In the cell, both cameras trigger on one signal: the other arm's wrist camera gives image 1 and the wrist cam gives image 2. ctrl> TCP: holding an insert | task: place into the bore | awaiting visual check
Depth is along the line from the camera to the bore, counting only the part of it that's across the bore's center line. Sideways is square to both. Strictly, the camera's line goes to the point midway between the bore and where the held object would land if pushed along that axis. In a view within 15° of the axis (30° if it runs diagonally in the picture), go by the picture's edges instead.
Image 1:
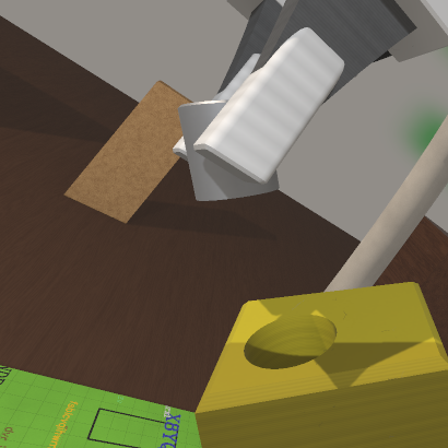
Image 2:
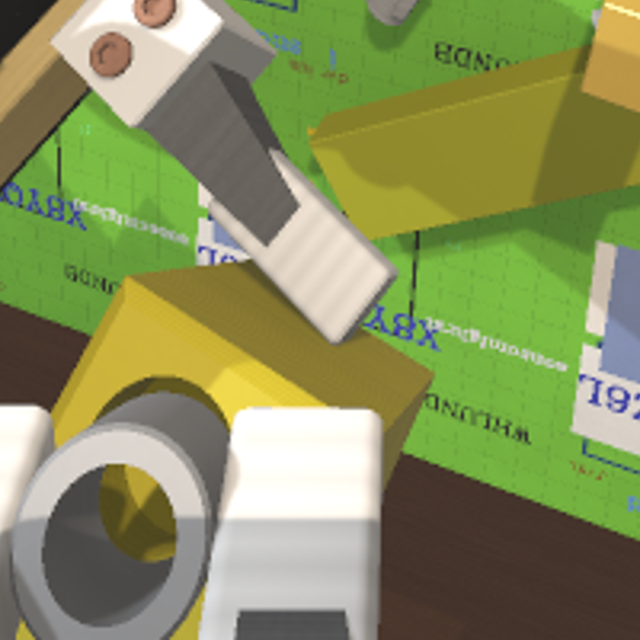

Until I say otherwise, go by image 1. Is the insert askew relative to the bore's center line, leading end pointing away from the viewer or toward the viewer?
Toward
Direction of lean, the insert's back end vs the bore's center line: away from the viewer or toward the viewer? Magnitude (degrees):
Away, 7°
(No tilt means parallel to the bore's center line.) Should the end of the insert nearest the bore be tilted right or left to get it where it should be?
left
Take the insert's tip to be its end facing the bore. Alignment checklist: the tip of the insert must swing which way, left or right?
left
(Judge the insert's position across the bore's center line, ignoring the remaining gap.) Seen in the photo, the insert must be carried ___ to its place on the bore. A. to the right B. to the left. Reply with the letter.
A
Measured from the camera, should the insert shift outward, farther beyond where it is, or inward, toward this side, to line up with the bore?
Inward
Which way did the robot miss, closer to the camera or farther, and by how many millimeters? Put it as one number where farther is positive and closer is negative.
+7.3 mm
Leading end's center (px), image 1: [239, 193]
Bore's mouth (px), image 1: [292, 338]
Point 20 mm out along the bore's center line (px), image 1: [279, 235]
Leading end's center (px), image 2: [155, 492]
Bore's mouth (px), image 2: [156, 470]
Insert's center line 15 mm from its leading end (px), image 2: [110, 542]
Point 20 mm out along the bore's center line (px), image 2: [76, 519]
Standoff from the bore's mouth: 26.2 mm
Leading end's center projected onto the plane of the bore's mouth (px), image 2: [243, 434]
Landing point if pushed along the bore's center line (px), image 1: [259, 325]
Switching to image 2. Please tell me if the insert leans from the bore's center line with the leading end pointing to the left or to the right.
Left
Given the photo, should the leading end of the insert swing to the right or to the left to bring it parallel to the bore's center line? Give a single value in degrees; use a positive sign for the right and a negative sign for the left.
8
